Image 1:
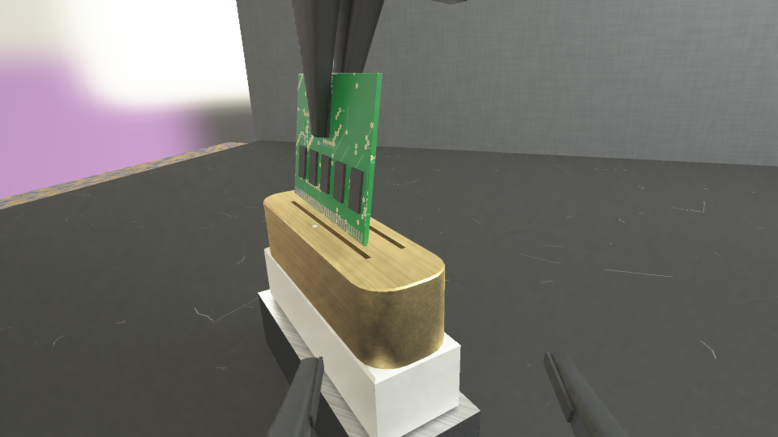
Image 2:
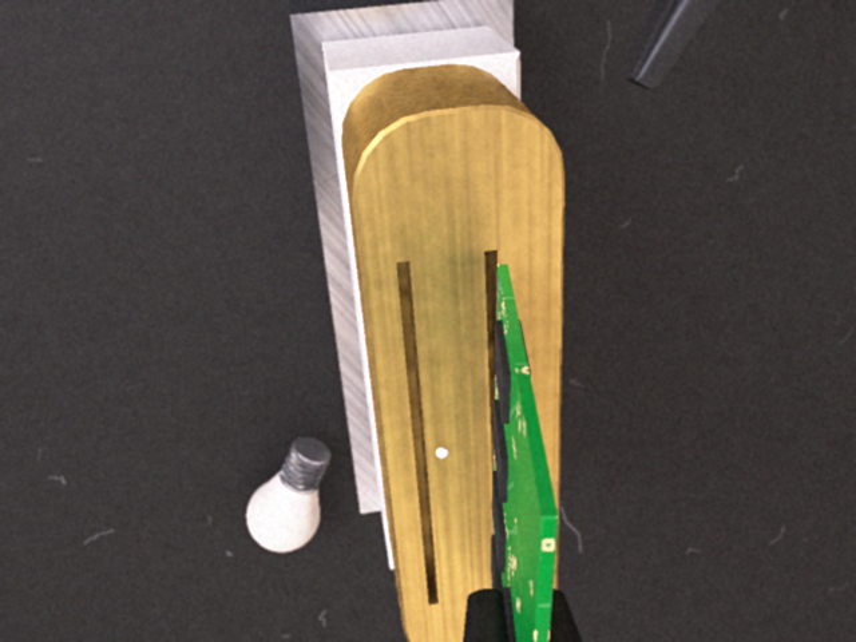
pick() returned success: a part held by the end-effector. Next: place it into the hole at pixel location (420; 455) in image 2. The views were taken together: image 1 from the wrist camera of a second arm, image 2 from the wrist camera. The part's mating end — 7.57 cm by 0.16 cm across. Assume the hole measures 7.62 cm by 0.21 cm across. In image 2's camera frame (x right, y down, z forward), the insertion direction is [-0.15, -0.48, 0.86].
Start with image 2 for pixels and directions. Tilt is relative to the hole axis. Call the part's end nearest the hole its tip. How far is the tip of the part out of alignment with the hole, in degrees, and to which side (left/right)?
9 degrees, right
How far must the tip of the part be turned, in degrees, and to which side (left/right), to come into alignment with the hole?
9 degrees, left
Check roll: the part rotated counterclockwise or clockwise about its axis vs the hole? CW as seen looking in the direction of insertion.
clockwise
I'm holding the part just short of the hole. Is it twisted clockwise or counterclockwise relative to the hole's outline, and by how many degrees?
Clockwise, 2 degrees.
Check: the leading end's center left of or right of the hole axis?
right
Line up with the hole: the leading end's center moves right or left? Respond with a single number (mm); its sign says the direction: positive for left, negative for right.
13.0
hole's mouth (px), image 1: [354, 217]
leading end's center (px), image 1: [324, 214]
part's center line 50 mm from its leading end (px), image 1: [331, 85]
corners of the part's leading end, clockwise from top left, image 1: [295, 194], [298, 193], [365, 244], [361, 244]
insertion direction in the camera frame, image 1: [0.03, 0.94, 0.35]
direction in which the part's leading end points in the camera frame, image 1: [-0.09, 0.96, 0.27]
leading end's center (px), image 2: [498, 458]
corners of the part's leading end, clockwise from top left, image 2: [497, 273], [507, 273], [498, 602], [490, 602]
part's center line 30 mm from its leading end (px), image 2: [514, 593]
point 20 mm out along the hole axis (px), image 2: [438, 534]
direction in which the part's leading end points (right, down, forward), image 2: [-0.01, -0.50, 0.86]
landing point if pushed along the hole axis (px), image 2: [492, 443]
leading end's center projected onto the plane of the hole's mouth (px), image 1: [325, 224]
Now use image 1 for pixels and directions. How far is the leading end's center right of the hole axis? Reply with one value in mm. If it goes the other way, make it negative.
-12.0
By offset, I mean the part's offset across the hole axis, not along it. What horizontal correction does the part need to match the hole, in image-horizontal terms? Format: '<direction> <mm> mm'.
right 12.0 mm
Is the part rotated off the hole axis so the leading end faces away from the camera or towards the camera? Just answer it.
towards
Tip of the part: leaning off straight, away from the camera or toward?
Toward
